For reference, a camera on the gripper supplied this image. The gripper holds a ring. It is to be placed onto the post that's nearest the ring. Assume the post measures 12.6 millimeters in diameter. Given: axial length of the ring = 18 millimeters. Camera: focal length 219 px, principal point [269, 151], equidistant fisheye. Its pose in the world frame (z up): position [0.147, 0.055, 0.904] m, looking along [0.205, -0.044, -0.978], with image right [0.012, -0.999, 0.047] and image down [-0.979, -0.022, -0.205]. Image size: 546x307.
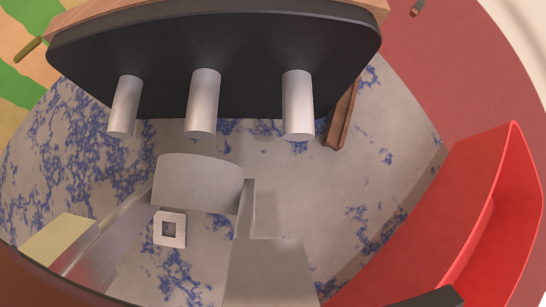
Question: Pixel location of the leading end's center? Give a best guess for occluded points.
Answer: [200, 166]

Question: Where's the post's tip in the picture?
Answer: [199, 135]

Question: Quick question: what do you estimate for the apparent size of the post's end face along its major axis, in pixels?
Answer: 32 px

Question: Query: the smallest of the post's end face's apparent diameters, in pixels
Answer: 8 px

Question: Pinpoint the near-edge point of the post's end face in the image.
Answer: [199, 130]

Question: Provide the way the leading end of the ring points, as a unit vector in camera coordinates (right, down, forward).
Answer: [0.06, -0.95, 0.31]

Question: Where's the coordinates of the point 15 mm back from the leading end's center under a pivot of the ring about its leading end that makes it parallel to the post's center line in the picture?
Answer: [199, 203]

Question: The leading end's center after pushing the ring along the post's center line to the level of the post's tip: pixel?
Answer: [202, 138]

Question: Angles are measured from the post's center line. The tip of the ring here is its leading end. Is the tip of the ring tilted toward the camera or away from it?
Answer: away

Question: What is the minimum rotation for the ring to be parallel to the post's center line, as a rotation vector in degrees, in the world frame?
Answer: [0, -6, 3]

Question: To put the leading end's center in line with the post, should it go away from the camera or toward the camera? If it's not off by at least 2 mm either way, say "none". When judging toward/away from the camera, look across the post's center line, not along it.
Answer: toward

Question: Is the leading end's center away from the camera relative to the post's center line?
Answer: yes

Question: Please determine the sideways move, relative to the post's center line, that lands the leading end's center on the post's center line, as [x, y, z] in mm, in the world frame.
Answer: [0.0, 0.1, 5.1]

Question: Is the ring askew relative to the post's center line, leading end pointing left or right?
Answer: right

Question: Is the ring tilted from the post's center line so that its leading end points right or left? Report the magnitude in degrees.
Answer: right, 5 deg

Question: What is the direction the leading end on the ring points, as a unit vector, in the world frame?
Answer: [0.99, -0.06, -0.10]

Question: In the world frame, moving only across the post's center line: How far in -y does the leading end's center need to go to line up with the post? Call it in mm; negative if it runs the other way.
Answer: -0.1

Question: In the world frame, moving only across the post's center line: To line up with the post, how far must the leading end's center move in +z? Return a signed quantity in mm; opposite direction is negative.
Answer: 5.1
